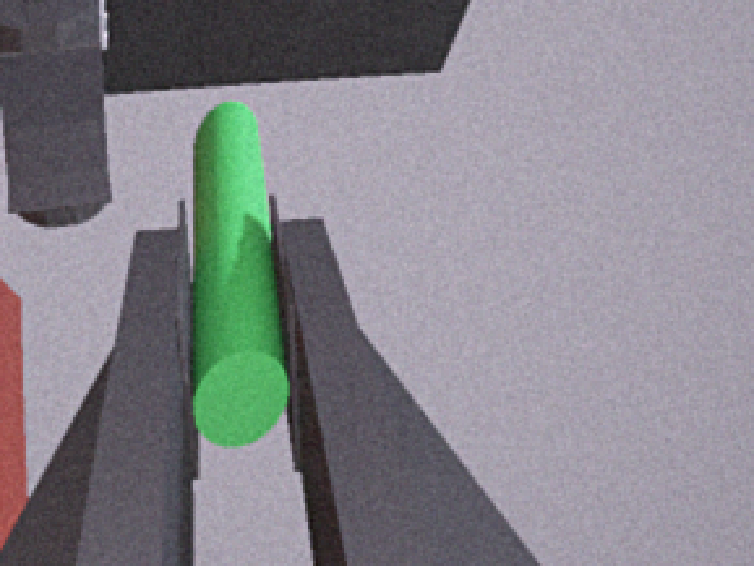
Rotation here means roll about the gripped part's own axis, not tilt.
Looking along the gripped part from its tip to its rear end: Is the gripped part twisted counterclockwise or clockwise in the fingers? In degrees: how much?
Counterclockwise, 15.4°
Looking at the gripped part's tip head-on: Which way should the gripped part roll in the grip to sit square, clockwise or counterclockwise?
Clockwise
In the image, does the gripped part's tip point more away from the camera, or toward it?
Away
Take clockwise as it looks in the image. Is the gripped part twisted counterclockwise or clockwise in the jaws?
Clockwise
